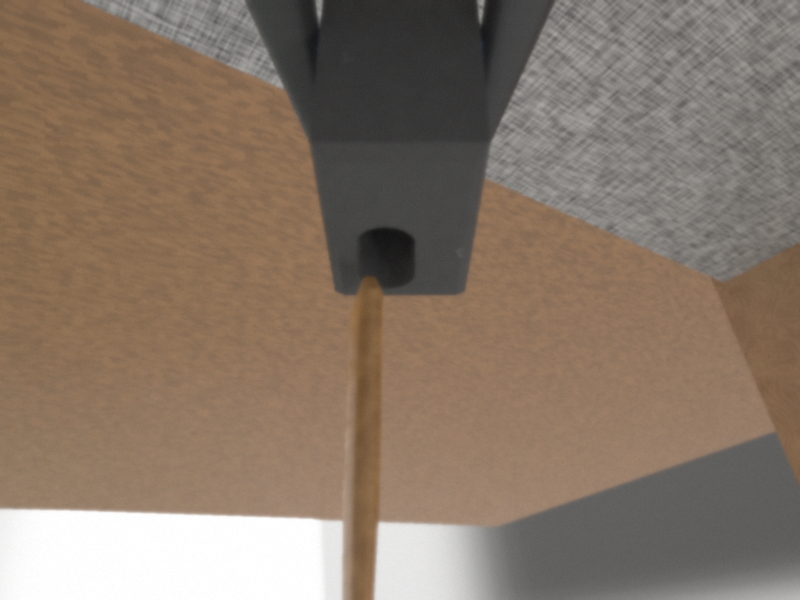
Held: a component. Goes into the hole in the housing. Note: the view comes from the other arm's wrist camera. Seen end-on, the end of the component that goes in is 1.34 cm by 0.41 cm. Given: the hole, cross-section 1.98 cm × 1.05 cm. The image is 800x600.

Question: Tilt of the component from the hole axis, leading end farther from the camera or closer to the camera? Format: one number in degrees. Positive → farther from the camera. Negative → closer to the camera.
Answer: -1
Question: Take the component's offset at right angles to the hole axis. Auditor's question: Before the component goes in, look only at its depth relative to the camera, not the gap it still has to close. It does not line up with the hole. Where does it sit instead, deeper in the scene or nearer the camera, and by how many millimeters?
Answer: Deeper in the scene, 4 mm
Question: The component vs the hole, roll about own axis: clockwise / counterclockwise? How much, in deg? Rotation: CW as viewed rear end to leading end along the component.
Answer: clockwise, 13°
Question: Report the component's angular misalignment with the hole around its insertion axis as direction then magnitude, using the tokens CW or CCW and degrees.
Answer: CW 13
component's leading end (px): (366, 287)
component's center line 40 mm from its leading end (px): (360, 515)
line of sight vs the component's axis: 60°
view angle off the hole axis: 57°
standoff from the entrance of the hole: 3 mm
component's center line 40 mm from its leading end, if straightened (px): (359, 514)
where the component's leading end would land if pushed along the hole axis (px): (367, 271)
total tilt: 1°
